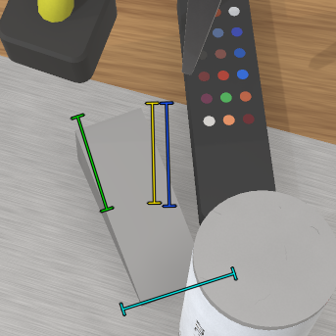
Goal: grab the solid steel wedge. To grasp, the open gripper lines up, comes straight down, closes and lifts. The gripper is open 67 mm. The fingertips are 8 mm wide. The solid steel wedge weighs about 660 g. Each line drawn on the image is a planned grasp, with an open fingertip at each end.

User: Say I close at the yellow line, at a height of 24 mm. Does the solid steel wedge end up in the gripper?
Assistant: No
